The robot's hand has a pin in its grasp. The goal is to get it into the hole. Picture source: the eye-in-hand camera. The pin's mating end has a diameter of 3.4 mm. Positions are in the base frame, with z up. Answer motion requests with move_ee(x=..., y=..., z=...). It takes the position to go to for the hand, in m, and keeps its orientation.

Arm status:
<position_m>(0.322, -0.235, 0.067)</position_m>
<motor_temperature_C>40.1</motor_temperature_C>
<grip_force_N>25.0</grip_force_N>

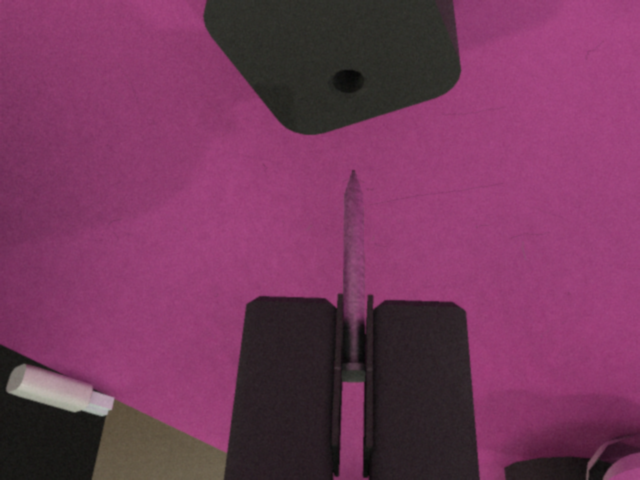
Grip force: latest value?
25.0 N
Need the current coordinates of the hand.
(0.322, -0.235, 0.067)
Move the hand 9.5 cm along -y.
move_ee(x=0.322, y=-0.330, z=0.067)
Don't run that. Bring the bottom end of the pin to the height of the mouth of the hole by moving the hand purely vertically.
move_ee(x=0.322, y=-0.235, z=0.046)
